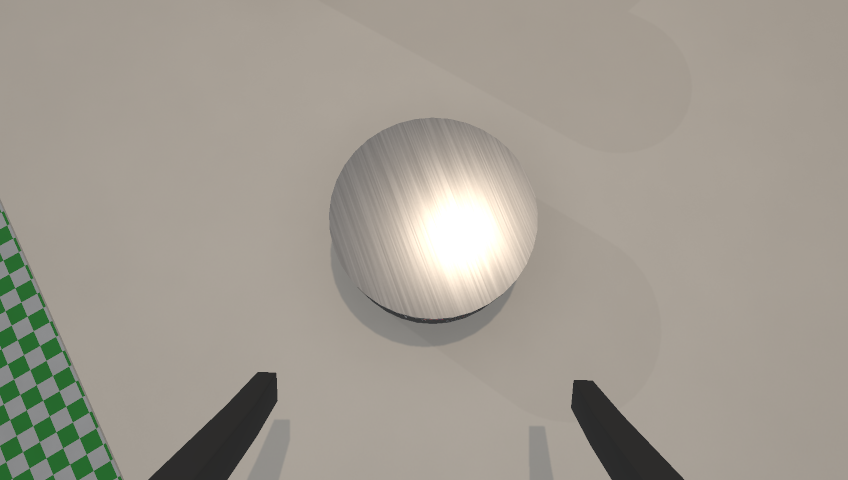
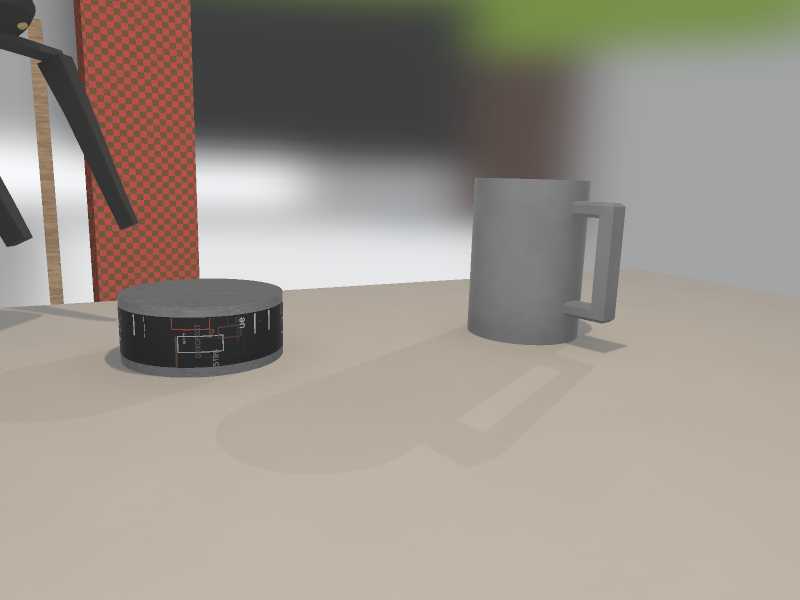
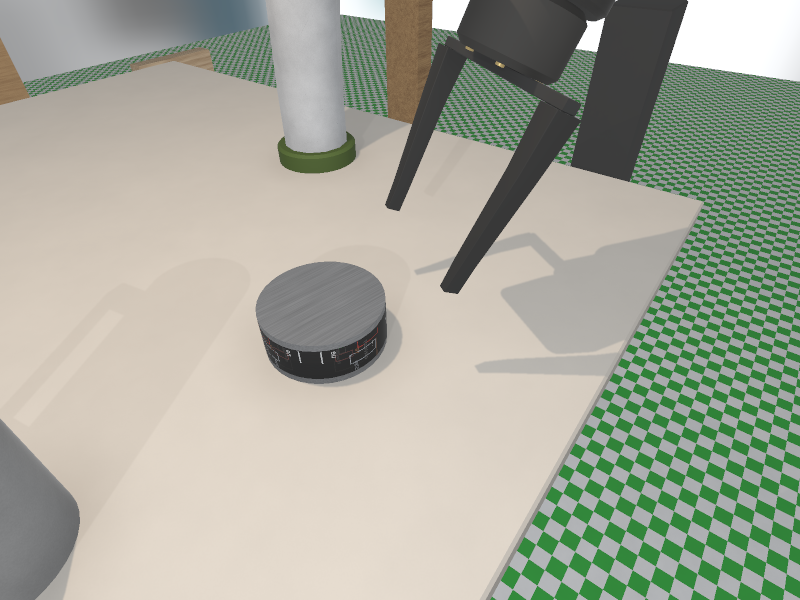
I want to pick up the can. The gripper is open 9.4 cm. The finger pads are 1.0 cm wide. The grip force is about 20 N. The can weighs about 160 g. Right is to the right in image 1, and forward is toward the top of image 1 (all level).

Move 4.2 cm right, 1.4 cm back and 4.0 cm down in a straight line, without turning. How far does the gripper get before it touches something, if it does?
All the way
